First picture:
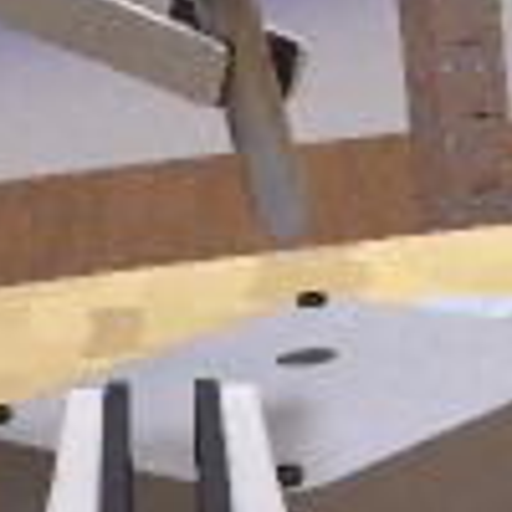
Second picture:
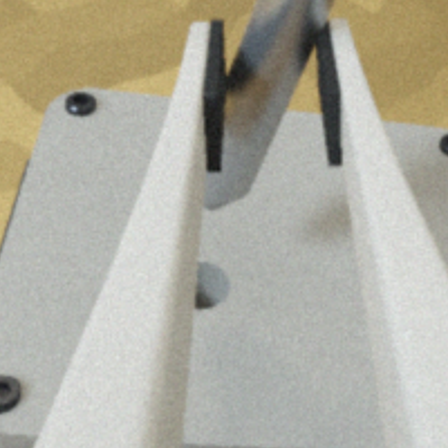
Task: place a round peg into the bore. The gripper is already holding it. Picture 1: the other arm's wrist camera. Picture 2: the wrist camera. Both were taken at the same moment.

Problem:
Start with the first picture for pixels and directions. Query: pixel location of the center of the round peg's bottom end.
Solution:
(288, 237)
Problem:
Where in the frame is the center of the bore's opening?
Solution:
(306, 357)
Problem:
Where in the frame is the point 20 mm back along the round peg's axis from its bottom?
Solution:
(255, 114)
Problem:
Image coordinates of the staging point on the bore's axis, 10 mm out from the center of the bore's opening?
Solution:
(299, 294)
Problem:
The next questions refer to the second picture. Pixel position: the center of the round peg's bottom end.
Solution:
(210, 203)
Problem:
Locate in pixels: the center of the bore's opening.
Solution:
(198, 285)
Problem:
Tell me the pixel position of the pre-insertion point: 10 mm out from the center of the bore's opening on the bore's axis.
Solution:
(204, 240)
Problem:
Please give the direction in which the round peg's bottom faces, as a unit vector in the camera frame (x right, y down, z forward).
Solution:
[-0.40, 0.74, 0.53]
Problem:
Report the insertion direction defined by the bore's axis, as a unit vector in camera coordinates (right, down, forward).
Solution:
[-0.22, 0.78, 0.58]
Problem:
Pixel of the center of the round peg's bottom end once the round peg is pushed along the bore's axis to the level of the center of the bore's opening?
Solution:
(199, 290)
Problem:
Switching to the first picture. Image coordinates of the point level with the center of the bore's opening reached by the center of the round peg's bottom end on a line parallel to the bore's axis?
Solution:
(301, 356)
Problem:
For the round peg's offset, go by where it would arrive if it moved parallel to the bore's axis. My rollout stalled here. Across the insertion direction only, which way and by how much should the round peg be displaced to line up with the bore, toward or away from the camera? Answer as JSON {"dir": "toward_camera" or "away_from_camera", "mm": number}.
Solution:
{"dir": "toward_camera", "mm": 1}
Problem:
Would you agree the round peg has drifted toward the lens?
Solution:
No
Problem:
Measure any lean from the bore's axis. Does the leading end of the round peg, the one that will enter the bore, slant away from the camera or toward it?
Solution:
away
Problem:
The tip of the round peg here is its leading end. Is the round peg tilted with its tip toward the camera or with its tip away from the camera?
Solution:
It's tilted 8° with its tip away from the camera.
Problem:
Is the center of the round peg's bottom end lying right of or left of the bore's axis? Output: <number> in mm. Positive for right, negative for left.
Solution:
-1
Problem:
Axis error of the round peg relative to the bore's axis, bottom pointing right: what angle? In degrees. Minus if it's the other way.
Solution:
8
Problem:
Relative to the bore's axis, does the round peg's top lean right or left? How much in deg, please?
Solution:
8 degrees left
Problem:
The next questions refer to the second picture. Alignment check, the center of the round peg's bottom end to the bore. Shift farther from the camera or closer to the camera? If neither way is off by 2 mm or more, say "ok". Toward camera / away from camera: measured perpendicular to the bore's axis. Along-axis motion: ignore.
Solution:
ok
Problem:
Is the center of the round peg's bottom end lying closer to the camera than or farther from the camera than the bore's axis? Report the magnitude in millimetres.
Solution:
1 mm closer
